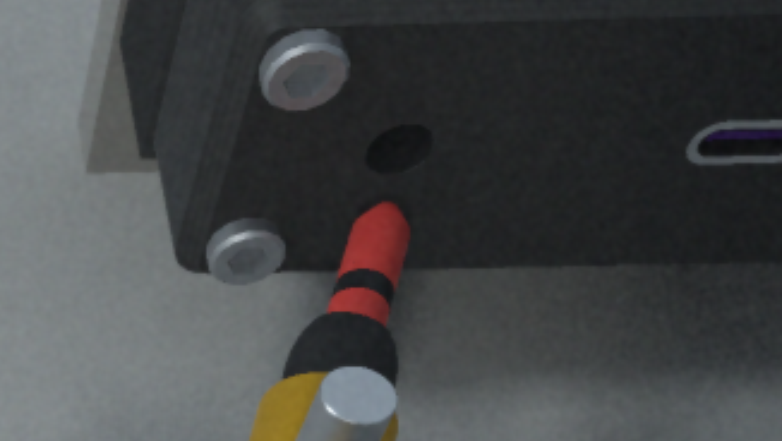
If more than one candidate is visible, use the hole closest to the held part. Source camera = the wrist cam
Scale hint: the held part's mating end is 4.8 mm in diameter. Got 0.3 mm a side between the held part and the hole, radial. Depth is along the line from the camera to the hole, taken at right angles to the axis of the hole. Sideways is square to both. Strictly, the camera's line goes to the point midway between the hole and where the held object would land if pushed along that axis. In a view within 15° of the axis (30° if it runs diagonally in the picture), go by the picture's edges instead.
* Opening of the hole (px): [399, 150]
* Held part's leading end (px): [386, 211]
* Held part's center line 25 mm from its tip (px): [326, 421]
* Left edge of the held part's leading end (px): [374, 213]
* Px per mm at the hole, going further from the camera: 8.4
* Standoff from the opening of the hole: 3 mm
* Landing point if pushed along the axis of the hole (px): [380, 188]
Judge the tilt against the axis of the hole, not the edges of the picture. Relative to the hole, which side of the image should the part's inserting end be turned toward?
Left
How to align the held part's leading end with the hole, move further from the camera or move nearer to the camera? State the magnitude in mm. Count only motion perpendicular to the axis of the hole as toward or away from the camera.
Nearer, 4 mm
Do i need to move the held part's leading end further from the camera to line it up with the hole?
No
